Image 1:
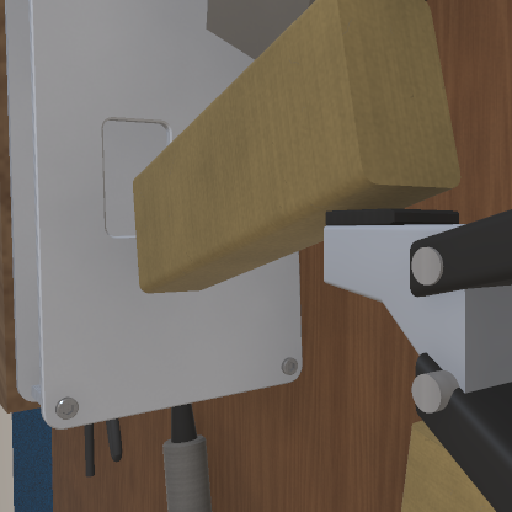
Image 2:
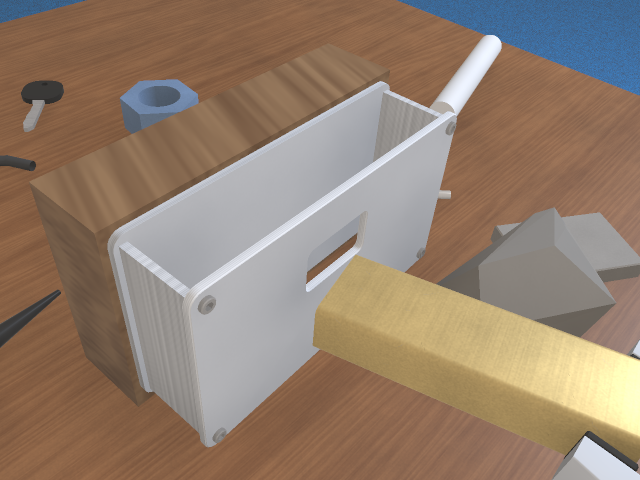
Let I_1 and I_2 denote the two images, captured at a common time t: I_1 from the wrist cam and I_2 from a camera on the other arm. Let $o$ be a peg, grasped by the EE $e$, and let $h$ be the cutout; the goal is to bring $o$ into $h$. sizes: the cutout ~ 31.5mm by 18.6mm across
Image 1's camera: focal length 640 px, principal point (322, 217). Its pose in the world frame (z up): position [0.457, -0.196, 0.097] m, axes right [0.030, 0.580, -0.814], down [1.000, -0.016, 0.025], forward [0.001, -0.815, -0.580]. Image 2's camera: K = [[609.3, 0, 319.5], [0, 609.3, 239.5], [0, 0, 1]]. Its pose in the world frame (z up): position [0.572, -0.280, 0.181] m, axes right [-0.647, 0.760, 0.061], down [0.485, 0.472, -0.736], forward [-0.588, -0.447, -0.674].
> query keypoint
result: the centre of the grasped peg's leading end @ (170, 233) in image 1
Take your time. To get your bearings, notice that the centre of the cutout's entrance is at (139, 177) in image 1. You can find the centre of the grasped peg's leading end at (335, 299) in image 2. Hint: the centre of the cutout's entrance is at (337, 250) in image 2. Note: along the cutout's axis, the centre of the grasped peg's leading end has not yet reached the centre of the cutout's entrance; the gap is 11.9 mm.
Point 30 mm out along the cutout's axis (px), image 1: (183, 169)
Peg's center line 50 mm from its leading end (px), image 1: (257, 176)
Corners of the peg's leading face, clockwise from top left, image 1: (132, 175), (197, 178), (207, 290), (139, 293)
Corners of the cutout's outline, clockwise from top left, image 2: (309, 254), (367, 209), (362, 248), (306, 293)
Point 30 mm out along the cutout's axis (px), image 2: (408, 295)
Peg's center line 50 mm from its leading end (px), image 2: (483, 358)
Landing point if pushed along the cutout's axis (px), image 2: (308, 281)
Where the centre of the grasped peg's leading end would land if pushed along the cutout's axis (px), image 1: (153, 233)
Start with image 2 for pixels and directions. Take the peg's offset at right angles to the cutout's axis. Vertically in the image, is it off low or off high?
Low
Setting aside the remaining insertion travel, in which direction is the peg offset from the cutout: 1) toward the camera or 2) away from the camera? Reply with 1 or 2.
1
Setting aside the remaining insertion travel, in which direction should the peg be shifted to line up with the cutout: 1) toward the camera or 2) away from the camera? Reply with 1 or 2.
2
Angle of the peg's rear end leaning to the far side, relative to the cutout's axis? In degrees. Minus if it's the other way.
8
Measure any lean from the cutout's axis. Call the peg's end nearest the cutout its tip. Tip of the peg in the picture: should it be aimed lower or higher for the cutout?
higher
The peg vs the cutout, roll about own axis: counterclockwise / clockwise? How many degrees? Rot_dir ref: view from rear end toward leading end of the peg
Clockwise, 2°
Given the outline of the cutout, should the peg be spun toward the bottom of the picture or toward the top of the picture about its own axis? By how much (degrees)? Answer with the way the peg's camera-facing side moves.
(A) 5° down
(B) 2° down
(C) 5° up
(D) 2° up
B
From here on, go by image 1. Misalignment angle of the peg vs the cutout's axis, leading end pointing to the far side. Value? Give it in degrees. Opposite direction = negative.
0
